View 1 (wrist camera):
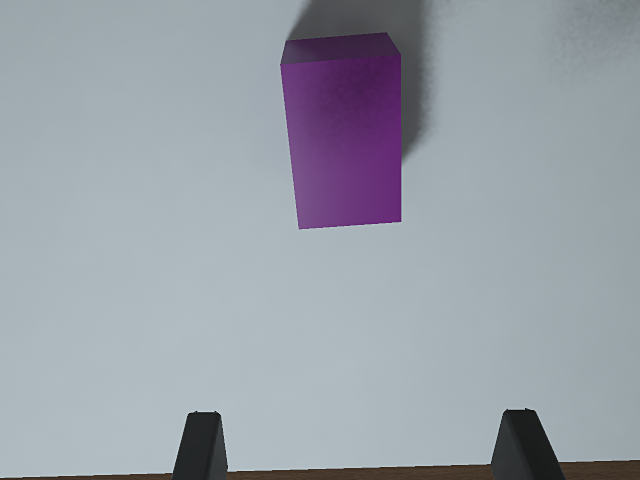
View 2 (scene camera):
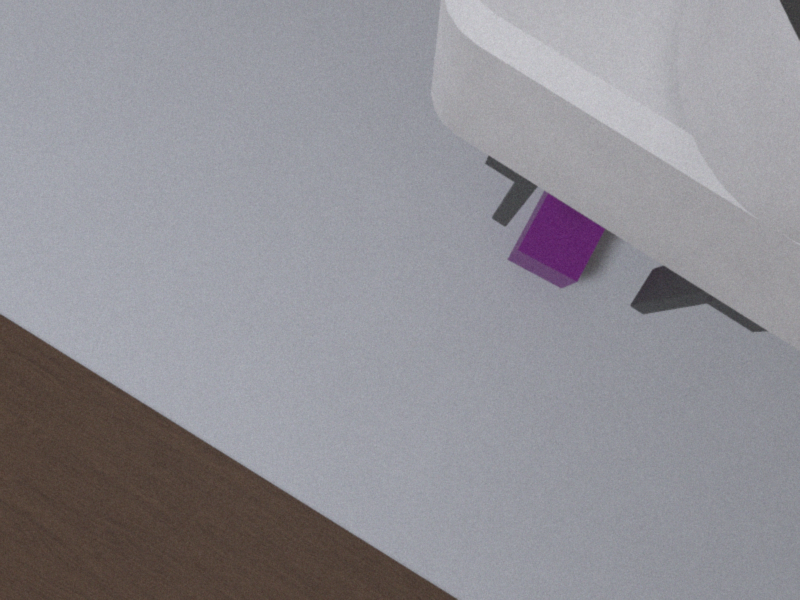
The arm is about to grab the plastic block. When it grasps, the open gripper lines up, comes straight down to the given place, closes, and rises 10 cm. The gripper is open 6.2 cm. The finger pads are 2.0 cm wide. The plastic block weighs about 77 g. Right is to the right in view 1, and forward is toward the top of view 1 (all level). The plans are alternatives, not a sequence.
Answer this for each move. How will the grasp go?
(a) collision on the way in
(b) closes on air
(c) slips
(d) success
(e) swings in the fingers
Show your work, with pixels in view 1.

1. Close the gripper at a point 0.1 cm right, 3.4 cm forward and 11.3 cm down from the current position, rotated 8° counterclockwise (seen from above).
Open fingertips: (264, 140) and (427, 116)
Their height above the table: 1.4 cm
Way in: clear.
The fingers overlap it by 2.5 cm from their tips.
Width at the pads: 3.8 cm
Once gripped, the pads press on it head-on.
Weight: about 77 g
Center of mass: (342, 130), 0.2 cm horizontally from the middle of where it's gripped
The pads can hold that.
Answer: d

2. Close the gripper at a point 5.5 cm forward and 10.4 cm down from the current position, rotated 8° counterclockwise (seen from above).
Open fingertips: (256, 91) and (435, 64)
Their height above the table: 2.3 cm
Way in: clear.
The fingers overlap it by 1.6 cm from their tips.
Width at the pads: 3.8 cm
Once gripped, the pads press on it head-on.
Weight: about 77 g
Center of mass: (342, 130), 2.1 cm horizontally from the middle of where it's gripped
The pads can hold that.
Answer: d

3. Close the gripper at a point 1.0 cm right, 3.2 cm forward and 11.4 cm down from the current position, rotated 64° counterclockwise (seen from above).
Open fingertips: (330, 198) and (408, 57)
Their height above the table: 1.3 cm
Way in: a finger hits the plastic block at (309, 224).
Answer: a

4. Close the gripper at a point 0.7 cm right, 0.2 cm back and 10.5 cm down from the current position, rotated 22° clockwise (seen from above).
Open fingertips: (285, 196) and (427, 246)
Their height above the table: 2.2 cm
Way in: clear.
The fingers overlap it by 1.7 cm from their tips.
They meet a corner or a slope.
That's too steep for friction to hold.
Answer: c

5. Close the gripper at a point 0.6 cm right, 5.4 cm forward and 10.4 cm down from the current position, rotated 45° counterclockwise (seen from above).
Open fingertips: (299, 141) and (432, 13)
Their height above the table: 2.3 cm
Way in: a finger hits the plastic block at (305, 184).
Answer: a
